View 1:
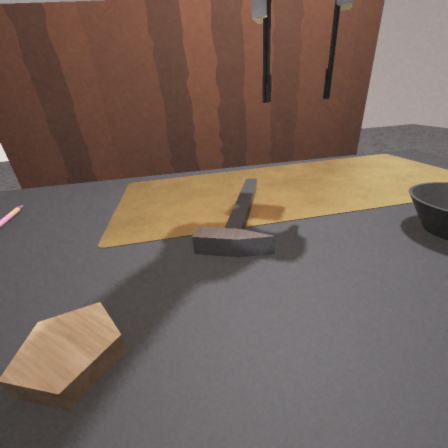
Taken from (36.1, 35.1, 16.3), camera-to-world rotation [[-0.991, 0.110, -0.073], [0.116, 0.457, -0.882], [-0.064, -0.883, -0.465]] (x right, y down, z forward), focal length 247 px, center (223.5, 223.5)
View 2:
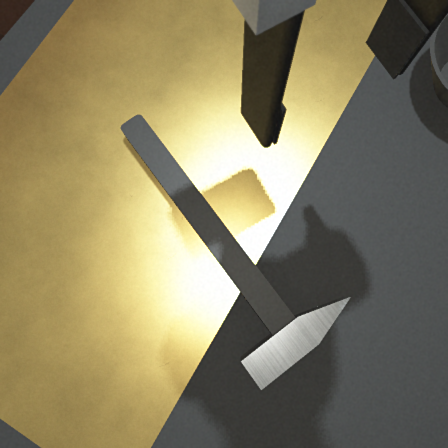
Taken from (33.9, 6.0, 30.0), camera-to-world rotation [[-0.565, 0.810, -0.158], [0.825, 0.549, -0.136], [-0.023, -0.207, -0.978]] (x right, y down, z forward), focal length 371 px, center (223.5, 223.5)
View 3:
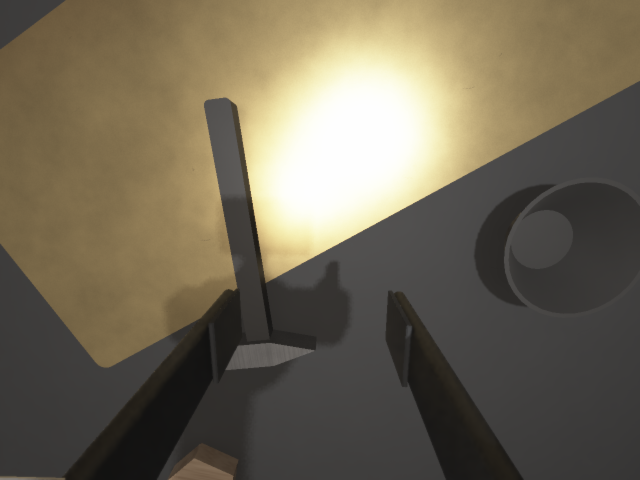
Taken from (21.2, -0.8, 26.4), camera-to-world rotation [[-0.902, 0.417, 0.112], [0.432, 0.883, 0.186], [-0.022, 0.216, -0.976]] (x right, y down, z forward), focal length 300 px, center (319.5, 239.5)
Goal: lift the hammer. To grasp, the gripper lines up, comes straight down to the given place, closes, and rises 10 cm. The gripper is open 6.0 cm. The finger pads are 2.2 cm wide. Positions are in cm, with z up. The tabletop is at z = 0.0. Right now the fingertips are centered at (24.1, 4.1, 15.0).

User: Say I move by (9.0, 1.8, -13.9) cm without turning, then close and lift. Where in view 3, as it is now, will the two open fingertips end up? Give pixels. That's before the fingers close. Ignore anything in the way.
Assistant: (206, 299) and (272, 300)

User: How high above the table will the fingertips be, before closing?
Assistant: 1.2 cm

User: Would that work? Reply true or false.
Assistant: true
